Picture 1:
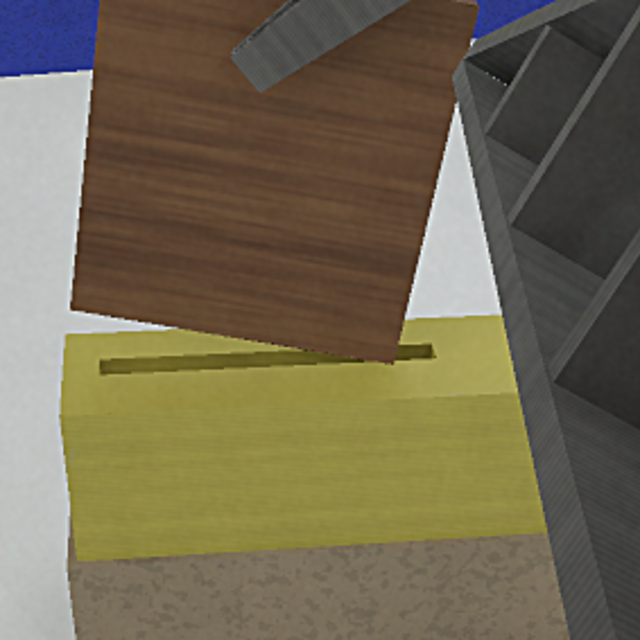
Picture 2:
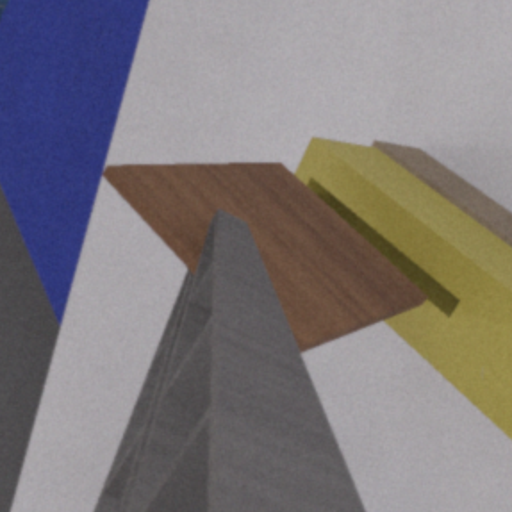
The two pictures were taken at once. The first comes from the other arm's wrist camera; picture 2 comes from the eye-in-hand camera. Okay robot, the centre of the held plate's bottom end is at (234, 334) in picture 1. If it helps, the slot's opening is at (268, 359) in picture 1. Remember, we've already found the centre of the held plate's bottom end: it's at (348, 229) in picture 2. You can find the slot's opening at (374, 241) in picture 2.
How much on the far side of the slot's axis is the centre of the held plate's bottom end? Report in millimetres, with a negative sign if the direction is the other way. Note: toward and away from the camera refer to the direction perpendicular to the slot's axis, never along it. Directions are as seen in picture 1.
-0.4

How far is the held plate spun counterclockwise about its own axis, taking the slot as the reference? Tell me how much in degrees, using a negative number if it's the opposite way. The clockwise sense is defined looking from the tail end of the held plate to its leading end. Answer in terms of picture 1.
-6

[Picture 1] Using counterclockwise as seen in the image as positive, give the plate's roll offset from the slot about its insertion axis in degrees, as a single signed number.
-6

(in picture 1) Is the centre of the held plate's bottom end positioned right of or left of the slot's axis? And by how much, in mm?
Left, 5.1 mm

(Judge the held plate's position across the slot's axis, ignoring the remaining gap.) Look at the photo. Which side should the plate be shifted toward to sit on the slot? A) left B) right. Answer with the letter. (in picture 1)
B

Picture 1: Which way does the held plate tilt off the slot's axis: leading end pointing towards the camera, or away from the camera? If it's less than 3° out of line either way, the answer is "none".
none
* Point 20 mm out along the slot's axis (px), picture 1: (265, 239)
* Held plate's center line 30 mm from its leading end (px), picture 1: (265, 148)
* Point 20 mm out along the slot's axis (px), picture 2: (318, 240)
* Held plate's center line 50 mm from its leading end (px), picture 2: (204, 253)
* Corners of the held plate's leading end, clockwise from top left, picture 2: (281, 161), (428, 296), (422, 305), (276, 169)
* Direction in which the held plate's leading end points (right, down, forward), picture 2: [0.55, -0.07, 0.83]
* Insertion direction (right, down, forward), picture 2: [0.67, 0.04, 0.74]
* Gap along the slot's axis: 4.6 mm
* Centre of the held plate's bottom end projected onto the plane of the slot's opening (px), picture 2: (360, 230)
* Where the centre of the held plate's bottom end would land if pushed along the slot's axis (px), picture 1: (235, 361)

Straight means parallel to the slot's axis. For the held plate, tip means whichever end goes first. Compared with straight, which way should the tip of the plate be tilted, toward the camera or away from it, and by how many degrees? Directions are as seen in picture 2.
Toward the camera, 9°

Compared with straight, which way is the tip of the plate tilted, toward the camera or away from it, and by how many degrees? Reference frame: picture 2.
Away from the camera, 9°
